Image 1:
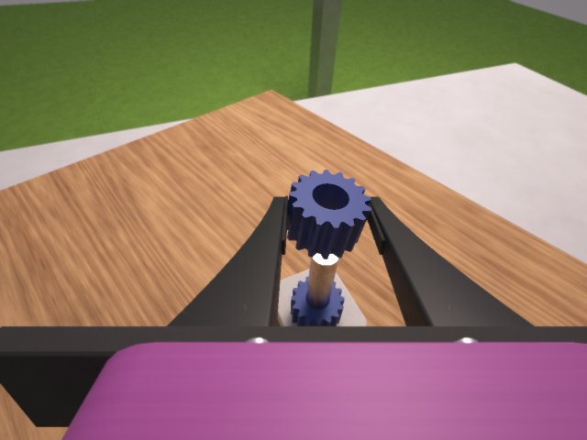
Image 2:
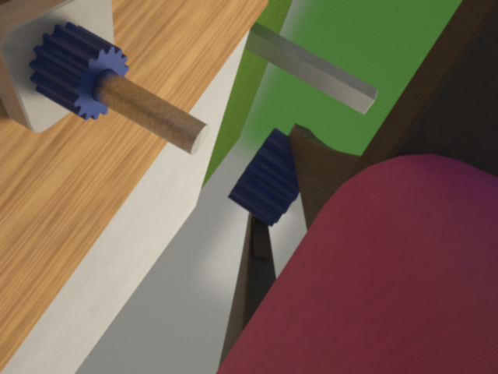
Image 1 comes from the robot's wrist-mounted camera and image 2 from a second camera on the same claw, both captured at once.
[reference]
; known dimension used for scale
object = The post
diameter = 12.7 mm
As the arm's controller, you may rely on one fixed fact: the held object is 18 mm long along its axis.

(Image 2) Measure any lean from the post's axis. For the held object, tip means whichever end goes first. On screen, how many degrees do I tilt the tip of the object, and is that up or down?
4.6°, down
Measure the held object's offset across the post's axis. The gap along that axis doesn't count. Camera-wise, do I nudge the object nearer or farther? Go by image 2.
farther
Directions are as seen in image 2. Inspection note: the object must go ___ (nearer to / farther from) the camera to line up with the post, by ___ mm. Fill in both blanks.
Farther from, 4.6 mm
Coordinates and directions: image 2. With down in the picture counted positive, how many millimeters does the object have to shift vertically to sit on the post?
2.0 mm
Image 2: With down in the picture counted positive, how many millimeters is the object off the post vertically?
-2.0 mm
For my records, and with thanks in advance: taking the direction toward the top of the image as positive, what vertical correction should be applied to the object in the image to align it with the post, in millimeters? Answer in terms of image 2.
-2.0 mm
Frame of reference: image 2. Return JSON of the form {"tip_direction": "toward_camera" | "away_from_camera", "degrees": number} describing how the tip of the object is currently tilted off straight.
{"tip_direction": "toward_camera", "degrees": 2.0}
